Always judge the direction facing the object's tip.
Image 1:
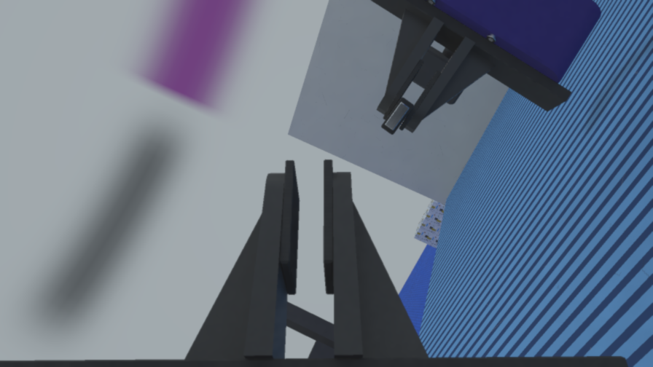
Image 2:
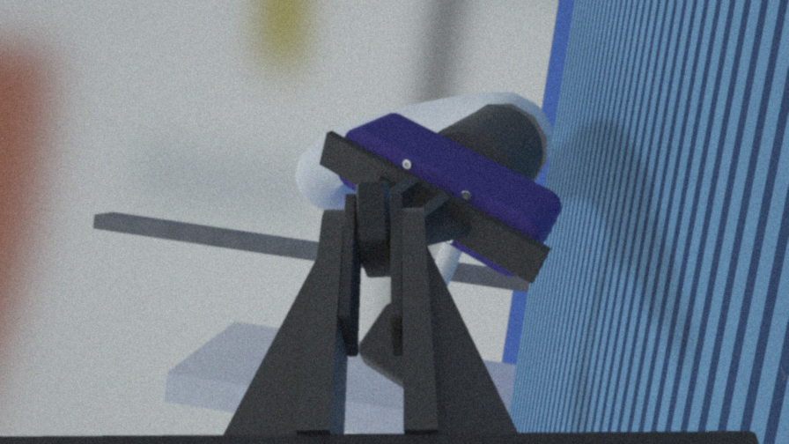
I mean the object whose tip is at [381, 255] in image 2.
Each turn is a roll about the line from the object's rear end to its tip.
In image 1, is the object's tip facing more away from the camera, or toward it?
toward

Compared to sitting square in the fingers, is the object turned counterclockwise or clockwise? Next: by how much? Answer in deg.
3° clockwise
